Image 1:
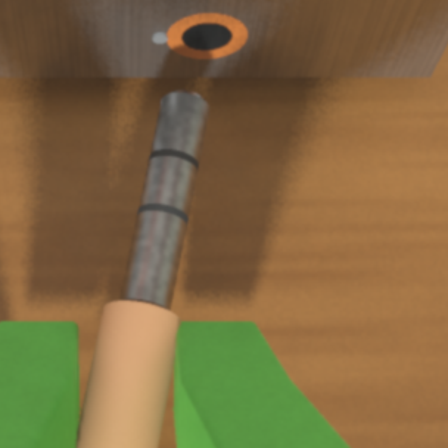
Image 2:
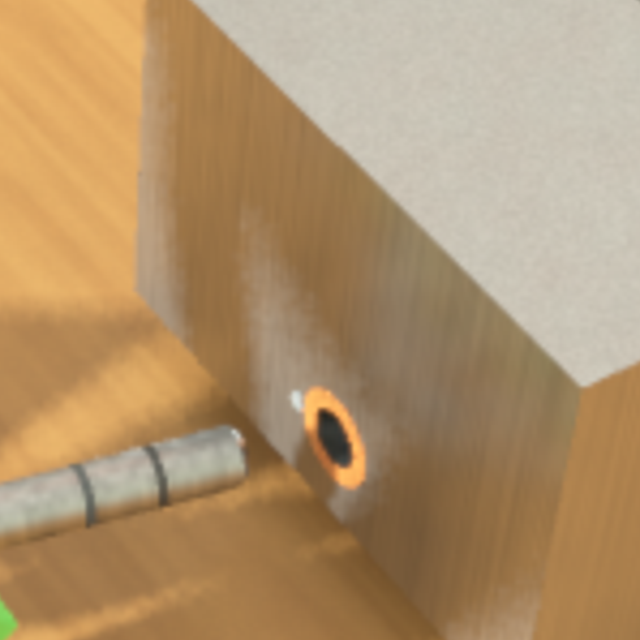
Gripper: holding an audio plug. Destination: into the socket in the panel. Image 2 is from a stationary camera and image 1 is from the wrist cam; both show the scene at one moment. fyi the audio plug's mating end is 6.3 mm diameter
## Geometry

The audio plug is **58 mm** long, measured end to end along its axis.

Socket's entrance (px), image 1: (206, 36)
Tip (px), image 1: (186, 99)
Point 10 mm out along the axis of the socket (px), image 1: (208, 104)
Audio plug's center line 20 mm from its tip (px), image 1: (157, 240)
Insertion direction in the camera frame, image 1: [0.00, -0.95, 0.30]
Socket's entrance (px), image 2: (334, 438)
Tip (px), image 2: (241, 454)
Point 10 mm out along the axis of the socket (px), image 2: (251, 475)
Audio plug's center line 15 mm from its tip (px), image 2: (99, 490)
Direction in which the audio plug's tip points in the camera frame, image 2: [0.93, -0.23, 0.30]
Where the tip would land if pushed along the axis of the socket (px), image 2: (318, 419)
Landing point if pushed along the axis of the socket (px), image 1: (185, 36)

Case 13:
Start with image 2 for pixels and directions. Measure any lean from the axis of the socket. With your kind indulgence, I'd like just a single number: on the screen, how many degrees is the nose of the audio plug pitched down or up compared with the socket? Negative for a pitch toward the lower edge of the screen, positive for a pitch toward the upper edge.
-9°

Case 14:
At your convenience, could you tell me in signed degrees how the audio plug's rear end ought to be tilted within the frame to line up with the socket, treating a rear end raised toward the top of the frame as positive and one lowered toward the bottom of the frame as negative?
-9°

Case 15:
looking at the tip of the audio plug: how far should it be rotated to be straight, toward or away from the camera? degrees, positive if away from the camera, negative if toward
+6°

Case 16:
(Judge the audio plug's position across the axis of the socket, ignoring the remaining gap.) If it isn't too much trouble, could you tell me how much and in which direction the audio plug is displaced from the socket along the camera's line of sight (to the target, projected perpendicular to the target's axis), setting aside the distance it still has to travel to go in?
1.6 mm away from the camera

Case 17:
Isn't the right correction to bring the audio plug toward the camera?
Yes
